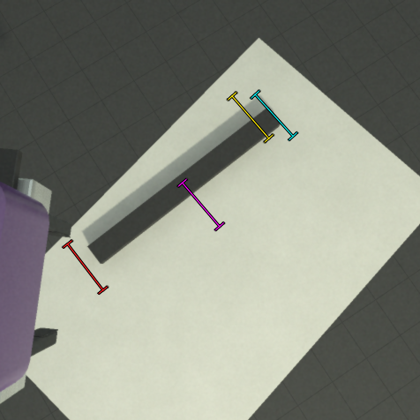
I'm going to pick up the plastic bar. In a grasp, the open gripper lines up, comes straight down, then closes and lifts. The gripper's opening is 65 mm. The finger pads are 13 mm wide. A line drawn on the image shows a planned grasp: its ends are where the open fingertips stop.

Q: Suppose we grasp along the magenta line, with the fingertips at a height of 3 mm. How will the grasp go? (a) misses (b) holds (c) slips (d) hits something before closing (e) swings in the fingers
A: d
